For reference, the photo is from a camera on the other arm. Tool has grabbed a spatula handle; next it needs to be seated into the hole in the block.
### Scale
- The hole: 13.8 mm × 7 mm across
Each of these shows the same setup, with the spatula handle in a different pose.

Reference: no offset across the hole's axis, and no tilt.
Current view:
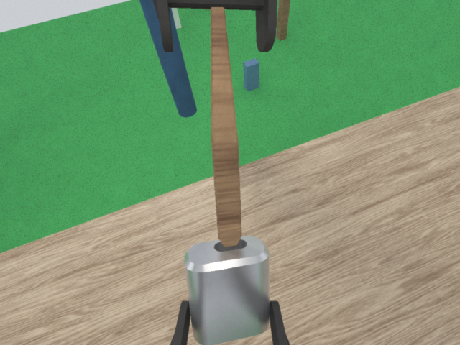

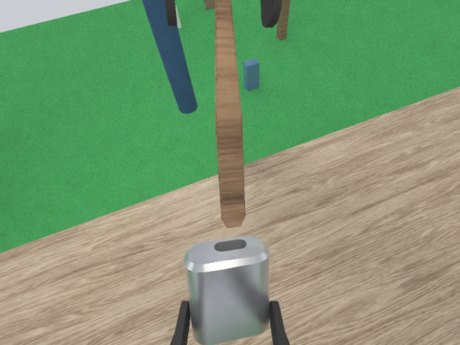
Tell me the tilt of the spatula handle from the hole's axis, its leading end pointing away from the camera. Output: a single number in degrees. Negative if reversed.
0
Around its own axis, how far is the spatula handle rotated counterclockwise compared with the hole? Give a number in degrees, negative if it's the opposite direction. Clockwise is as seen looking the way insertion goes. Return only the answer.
0
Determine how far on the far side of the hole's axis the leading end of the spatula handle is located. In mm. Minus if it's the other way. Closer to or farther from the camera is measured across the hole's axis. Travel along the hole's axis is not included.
0.8
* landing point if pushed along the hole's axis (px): (234, 243)
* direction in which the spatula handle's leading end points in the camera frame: [0.05, 0.97, 0.25]
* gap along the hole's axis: 8.1 mm

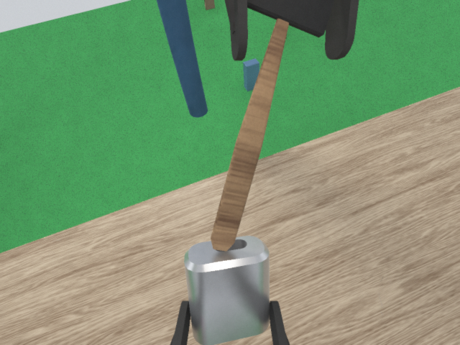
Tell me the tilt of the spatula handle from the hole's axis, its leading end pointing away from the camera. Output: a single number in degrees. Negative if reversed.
-4
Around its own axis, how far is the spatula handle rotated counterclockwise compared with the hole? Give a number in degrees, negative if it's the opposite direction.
0
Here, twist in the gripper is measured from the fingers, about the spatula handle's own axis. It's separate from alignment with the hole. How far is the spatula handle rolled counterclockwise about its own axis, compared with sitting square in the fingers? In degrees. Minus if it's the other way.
0
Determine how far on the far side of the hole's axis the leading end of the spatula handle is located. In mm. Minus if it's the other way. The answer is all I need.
-3.8
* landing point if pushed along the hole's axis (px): (220, 251)
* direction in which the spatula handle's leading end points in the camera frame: [-0.25, 0.95, 0.16]
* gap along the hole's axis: 1.1 mm

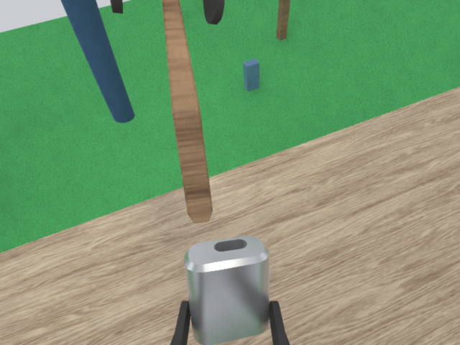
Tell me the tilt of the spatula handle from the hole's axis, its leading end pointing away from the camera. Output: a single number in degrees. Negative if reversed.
-3
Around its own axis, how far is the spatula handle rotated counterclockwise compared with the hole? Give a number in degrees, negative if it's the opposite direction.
-1
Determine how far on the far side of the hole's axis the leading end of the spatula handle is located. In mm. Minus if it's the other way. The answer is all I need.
-0.1
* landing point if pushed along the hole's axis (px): (204, 247)
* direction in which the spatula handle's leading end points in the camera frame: [0.10, 0.97, 0.21]
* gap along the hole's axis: 11.8 mm
